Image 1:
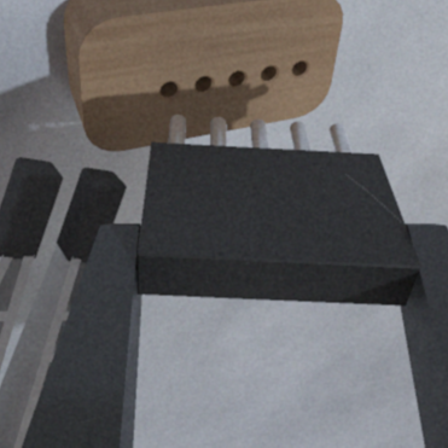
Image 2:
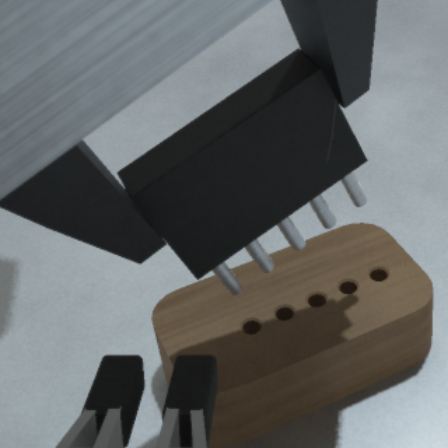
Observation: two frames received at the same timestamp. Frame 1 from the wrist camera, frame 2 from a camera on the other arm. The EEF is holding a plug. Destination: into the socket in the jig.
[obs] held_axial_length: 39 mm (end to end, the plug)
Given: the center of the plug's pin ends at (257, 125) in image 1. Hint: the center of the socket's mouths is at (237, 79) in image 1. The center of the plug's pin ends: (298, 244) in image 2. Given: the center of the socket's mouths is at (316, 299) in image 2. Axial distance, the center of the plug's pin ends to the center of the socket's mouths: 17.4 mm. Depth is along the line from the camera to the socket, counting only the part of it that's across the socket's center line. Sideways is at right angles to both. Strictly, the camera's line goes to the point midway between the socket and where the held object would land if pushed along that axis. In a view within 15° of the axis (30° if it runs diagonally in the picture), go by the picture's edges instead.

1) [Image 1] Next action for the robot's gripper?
Swing the plug's rear end 17 degrees right and 12 degrees farther from the camera, pivoting on its leading end. Move the plug 0.0024 m right and 0.0019 m farther from the camera. Then push it straight in.
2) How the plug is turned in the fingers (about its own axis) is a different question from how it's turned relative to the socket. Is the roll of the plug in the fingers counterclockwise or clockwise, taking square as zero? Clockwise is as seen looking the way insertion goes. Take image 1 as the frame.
clockwise
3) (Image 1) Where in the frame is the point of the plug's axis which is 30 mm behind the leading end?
(271, 236)
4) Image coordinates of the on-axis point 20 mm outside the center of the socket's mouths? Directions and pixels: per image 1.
(276, 130)
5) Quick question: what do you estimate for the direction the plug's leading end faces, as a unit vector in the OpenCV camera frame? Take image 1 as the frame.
[0.00, -0.55, 0.84]
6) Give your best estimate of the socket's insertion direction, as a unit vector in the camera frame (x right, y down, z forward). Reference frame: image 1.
[-0.35, -0.53, 0.77]
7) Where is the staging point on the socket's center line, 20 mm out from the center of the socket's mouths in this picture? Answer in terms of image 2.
(311, 231)
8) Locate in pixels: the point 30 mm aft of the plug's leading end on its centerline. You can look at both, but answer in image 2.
(238, 152)
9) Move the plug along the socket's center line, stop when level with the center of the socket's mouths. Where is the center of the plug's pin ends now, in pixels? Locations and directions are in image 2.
(304, 303)
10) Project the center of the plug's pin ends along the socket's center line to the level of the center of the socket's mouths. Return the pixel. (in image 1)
(225, 80)
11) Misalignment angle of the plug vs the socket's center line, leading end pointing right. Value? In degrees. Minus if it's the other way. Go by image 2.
19
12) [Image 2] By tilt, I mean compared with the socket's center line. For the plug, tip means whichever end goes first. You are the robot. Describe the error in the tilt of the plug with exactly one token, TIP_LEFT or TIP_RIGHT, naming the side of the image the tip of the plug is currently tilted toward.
TIP_RIGHT
